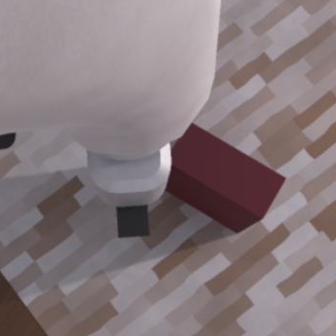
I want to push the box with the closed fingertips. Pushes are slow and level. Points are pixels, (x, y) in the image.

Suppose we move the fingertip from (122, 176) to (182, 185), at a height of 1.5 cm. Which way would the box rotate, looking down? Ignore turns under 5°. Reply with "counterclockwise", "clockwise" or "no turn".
no turn
